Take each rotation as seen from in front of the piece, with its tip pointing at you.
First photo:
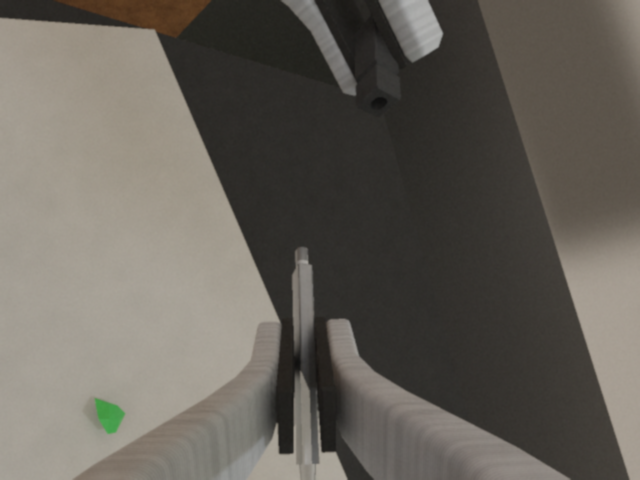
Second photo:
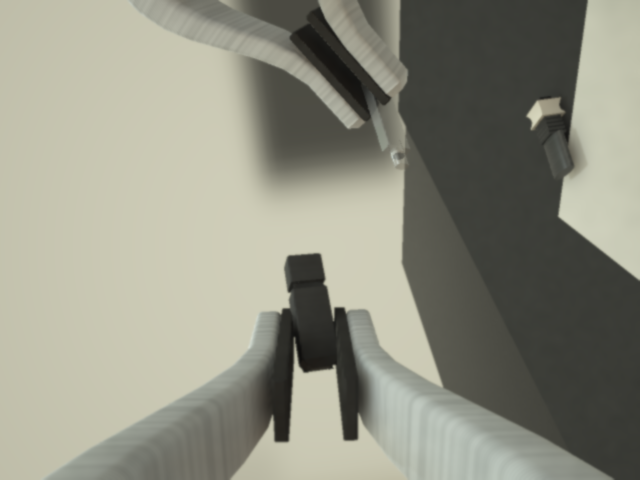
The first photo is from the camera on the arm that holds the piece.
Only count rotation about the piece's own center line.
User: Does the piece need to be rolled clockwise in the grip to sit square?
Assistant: Yes
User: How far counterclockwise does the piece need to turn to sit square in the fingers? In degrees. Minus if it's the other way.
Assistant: -13
